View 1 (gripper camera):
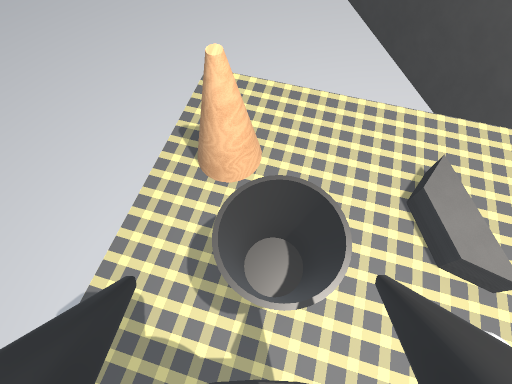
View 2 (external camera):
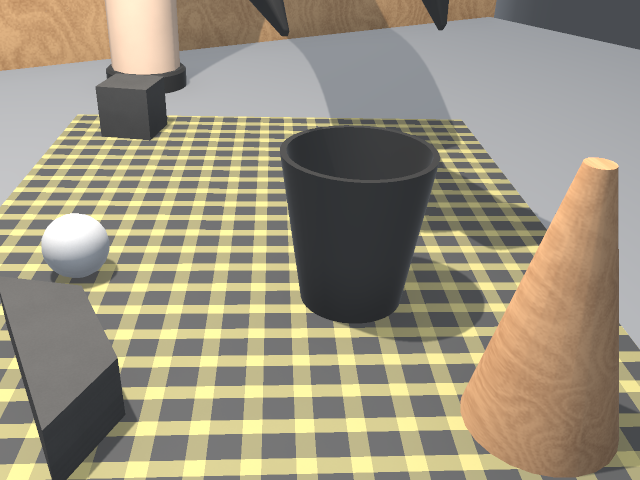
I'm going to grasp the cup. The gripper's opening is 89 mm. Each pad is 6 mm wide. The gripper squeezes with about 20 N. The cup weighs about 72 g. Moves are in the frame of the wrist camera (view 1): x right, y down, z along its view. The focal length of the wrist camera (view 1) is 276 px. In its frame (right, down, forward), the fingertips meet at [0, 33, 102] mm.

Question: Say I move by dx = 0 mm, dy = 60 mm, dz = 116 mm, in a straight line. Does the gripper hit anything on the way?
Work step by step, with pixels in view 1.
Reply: Path of the gripper's tip: [255, 280] to [256, 308]
Height above the table: 145 mm to 14 mm
Nothing is in the way.
Answer: No.
